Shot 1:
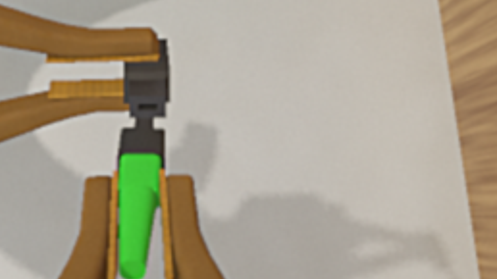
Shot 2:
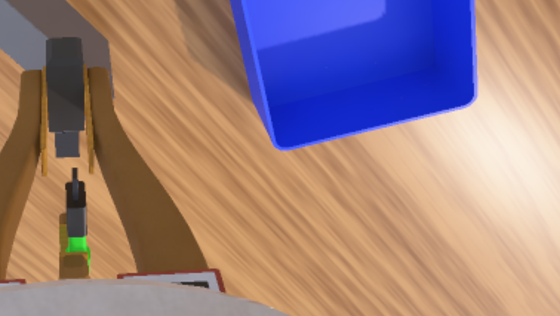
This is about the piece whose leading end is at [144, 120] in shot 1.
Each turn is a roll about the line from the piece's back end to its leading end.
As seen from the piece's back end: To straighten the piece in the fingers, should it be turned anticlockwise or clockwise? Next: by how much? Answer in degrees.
0 deg
